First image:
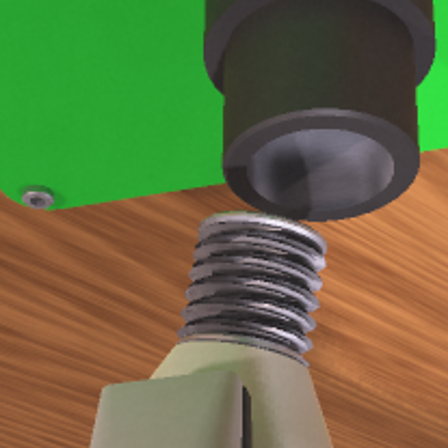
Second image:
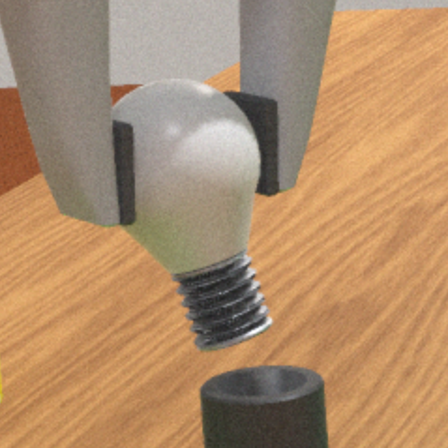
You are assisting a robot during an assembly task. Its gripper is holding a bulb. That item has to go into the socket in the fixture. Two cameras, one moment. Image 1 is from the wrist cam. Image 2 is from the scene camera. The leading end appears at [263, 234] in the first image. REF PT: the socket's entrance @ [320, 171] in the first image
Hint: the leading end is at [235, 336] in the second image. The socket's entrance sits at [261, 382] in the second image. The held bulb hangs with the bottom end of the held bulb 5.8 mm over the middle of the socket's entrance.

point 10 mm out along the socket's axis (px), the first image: [321, 268]
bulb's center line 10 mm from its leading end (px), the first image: [244, 340]
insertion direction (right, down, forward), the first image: [0.04, -0.90, 0.43]
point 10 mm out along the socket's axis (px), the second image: [256, 314]
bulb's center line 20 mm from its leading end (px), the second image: [190, 205]
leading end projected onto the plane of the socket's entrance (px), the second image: [238, 376]
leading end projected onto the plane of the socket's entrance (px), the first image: [264, 179]
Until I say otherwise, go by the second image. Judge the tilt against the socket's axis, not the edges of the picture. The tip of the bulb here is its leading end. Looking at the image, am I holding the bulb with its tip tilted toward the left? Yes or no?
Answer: No
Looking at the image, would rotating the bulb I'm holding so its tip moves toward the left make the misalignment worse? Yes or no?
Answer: No
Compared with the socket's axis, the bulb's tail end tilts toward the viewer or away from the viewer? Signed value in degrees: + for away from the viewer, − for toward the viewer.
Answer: 3.5
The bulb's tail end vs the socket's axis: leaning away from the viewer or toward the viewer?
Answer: away
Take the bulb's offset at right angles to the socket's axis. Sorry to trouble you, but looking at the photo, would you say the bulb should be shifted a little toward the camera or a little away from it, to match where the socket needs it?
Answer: toward
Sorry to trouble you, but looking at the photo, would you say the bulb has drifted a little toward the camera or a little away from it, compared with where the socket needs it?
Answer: away
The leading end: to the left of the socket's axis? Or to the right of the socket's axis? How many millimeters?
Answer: left, 3.2 mm
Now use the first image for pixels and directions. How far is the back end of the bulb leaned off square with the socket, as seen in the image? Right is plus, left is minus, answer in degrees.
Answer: -9.6°
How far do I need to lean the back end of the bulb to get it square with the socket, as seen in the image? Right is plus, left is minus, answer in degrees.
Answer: 9.6°
